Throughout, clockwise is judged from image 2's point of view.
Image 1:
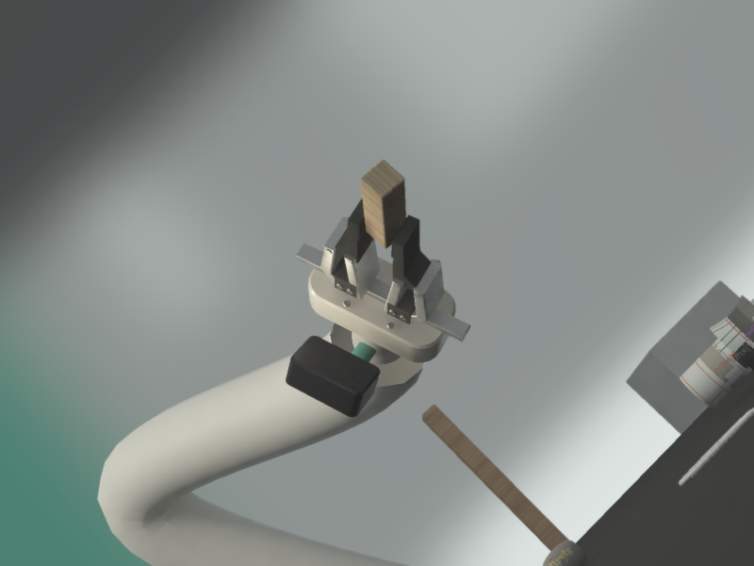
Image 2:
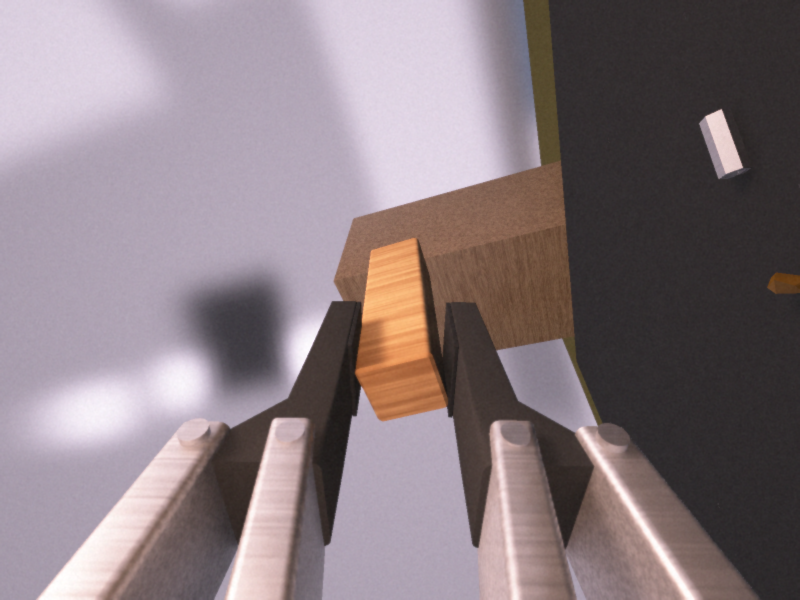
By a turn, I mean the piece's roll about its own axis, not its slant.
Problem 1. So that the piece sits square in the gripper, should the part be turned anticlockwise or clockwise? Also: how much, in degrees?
17.7° clockwise

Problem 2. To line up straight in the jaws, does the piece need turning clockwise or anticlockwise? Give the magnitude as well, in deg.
17.7° clockwise
